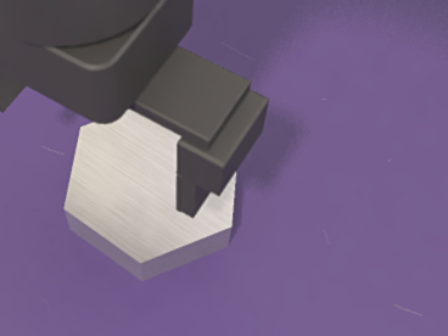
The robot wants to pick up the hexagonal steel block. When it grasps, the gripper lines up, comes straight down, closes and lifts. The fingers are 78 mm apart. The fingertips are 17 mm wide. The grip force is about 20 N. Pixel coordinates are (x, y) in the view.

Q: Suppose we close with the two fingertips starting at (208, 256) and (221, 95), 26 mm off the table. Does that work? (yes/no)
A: no
